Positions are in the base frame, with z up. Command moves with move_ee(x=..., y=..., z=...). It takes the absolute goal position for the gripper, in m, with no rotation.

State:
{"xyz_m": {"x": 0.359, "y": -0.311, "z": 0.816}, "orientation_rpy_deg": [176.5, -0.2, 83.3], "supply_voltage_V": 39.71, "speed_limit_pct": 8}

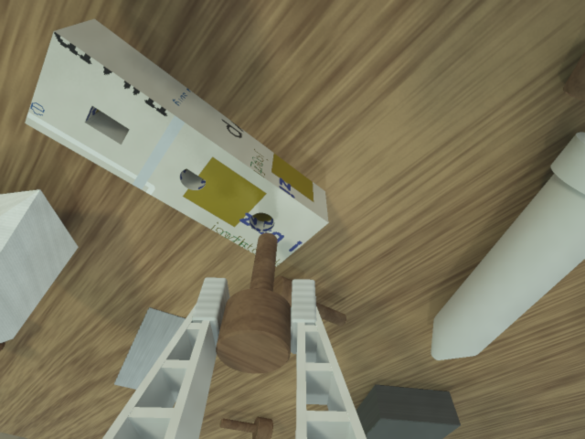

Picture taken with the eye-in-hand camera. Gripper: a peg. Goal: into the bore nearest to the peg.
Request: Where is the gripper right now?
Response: {"x": 0.359, "y": -0.311, "z": 0.816}

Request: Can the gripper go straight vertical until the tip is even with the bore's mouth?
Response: move_ee(x=0.359, y=-0.311, z=0.808)

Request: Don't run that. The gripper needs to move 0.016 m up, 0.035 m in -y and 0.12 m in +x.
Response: move_ee(x=0.479, y=-0.346, z=0.832)
